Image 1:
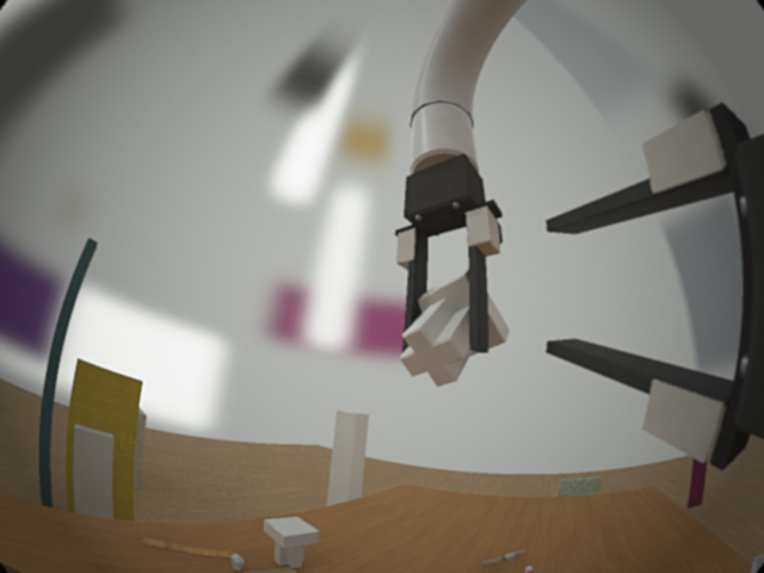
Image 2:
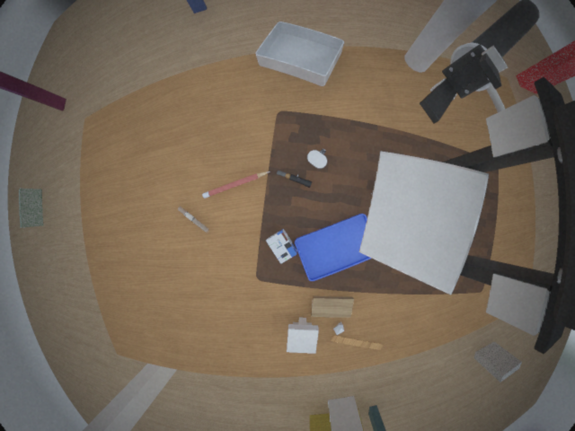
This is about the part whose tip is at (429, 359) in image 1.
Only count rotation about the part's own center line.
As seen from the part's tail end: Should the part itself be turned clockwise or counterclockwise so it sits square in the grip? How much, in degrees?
17° counterclockwise
